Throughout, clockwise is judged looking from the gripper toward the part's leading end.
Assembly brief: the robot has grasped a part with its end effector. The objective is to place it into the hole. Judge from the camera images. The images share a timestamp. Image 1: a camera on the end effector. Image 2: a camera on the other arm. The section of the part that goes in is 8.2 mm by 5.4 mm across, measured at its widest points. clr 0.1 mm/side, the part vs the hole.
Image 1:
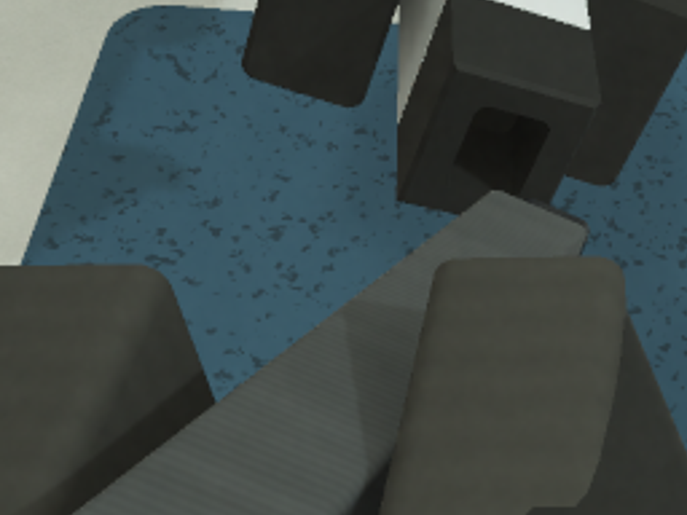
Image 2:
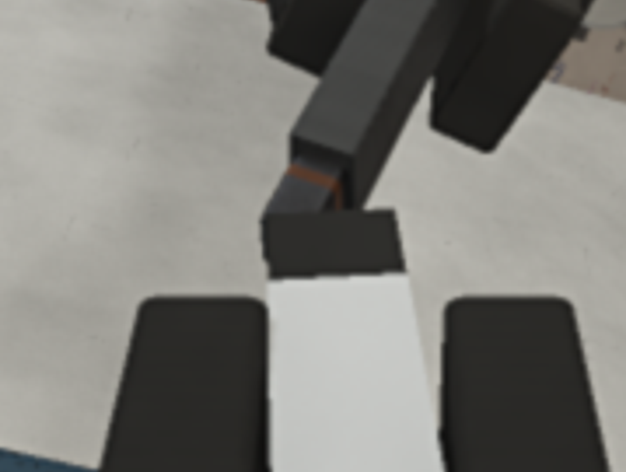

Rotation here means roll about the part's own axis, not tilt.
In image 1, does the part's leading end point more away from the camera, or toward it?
Away
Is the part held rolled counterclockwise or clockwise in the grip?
Clockwise
